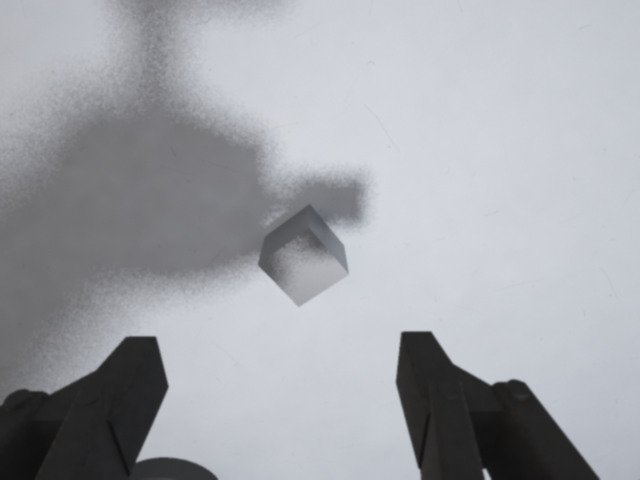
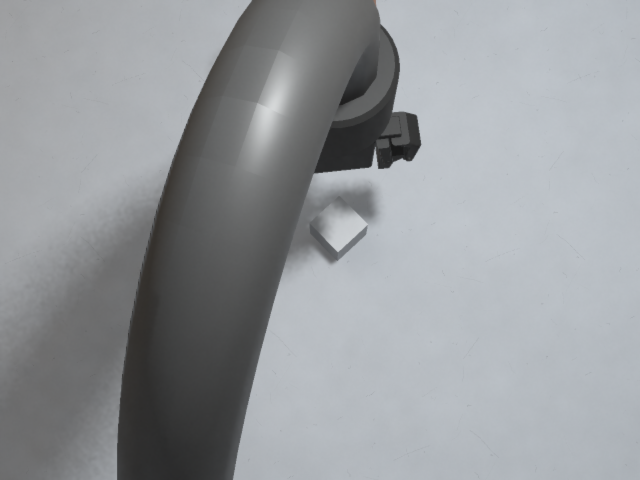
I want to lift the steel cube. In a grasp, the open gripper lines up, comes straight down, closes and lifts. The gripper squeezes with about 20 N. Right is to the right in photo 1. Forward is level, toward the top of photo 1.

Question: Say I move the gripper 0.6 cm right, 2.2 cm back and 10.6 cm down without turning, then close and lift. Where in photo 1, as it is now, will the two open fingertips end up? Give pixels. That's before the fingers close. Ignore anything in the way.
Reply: (249, 254) and (367, 252)

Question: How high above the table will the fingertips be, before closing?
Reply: 1.8 cm

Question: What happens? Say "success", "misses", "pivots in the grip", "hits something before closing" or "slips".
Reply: success

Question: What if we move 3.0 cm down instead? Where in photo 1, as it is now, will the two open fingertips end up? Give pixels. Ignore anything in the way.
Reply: (193, 299) and (380, 296)

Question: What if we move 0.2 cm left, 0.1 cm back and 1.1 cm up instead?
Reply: (140, 398) and (399, 392)
